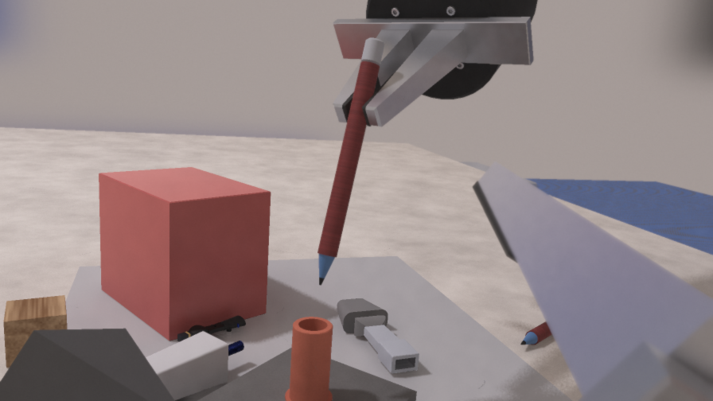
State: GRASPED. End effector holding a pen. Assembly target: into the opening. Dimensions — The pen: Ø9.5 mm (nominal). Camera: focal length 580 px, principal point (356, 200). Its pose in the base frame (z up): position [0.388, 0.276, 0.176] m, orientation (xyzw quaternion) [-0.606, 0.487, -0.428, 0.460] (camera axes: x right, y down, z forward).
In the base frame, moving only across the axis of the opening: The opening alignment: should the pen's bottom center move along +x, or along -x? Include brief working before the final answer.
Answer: Move right ≈ -2.3 mm, along [0.20, -0.98, 0.00]
Move to the far side ≈ -3.7 mm, along [0.98, 0.20, 0.00]
x: -2.3 × 0.2 + -3.7 × 0.98 = -4.1 mm
=> -x

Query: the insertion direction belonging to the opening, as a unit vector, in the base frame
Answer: [0.00, 0.00, -1.00]

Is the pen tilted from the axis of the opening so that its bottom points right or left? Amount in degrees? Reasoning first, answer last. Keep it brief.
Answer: Bottom at (320, 285)
50 mm back along its center line: (343, 183)
If it were straight, that would be at (326, 182)
The difference has a component of 17.4 px right
At about 2.13 px/mm, that's 17.4 / 2.13 = 8.2 mm
Its upper end leans asin(8.2 / 50) = 9° that way, so its bottom points left
=> left, 9°

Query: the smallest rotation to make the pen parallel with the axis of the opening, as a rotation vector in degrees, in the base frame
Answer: [-6, -16, 0]

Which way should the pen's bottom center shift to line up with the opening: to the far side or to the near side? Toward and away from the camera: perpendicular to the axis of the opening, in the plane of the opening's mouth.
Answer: near side

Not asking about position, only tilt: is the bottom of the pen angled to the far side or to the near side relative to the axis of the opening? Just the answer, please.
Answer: near side

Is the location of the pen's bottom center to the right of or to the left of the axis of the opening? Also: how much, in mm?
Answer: right, 2.3 mm

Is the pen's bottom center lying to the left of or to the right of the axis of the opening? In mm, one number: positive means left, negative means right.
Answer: -2.3

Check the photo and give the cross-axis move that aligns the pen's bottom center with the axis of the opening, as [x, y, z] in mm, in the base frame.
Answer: [-4.0, 1.5, 0.0]
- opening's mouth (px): (313, 324)
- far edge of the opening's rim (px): (313, 318)
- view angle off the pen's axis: 84°
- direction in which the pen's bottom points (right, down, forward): [-0.22, 0.97, -0.04]
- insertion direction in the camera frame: [-0.07, 0.98, 0.21]
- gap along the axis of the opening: 18.8 mm
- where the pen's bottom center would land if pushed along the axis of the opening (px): (317, 321)
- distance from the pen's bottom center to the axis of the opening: 4.3 mm
